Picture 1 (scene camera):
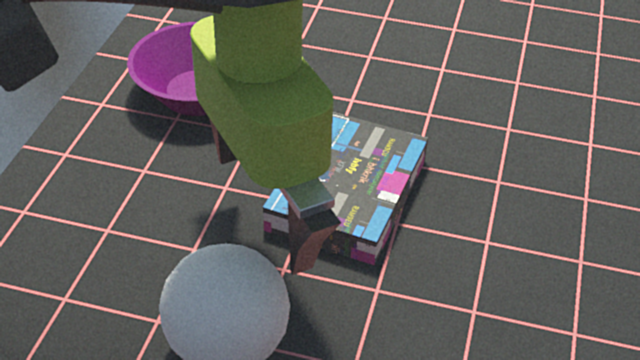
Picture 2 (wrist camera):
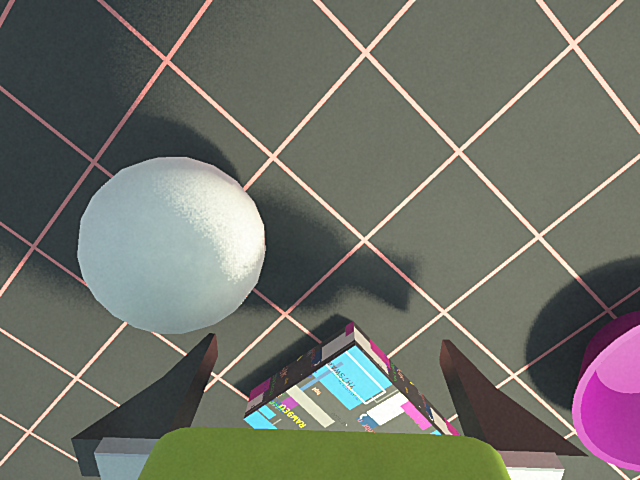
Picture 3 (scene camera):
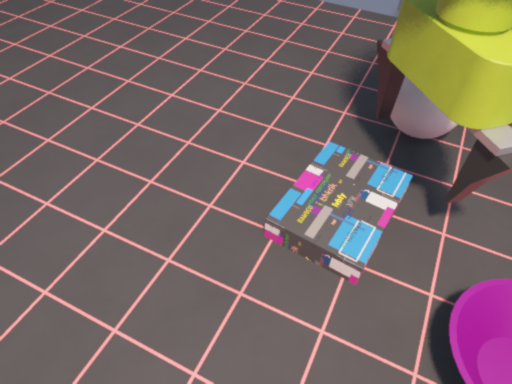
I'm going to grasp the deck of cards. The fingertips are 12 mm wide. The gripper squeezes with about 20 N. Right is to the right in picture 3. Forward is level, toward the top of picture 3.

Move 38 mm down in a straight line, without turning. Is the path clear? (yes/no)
no
